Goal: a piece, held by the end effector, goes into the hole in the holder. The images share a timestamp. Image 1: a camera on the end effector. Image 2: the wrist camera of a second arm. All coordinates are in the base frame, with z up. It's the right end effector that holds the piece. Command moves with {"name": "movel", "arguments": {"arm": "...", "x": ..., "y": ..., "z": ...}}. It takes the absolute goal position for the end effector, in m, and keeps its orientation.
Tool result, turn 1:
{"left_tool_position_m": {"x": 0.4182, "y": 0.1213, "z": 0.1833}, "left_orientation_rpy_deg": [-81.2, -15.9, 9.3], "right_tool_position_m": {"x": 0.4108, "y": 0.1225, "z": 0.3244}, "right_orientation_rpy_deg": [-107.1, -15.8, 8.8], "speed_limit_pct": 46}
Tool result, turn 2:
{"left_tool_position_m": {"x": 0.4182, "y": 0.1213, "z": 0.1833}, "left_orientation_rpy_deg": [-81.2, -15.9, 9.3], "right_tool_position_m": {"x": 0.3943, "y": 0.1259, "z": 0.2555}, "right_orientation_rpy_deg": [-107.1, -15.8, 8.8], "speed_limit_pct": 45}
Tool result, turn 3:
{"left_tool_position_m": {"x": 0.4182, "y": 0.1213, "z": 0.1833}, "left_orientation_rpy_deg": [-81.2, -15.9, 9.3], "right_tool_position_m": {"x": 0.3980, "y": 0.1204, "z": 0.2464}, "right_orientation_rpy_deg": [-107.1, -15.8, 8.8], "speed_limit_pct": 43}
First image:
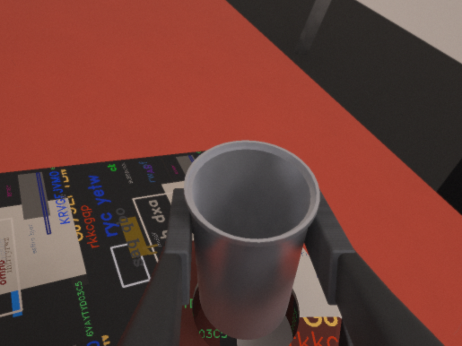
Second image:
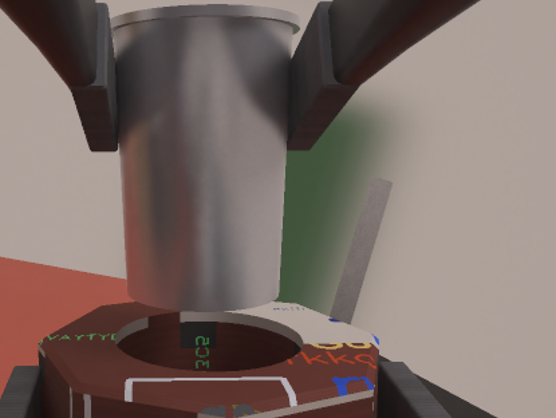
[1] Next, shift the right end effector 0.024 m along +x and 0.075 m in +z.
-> {"name": "movel", "arguments": {"arm": "right", "x": 0.4220, "y": 0.1204, "z": 0.3214}}
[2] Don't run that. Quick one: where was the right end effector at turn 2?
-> {"x": 0.3943, "y": 0.1259, "z": 0.2555}
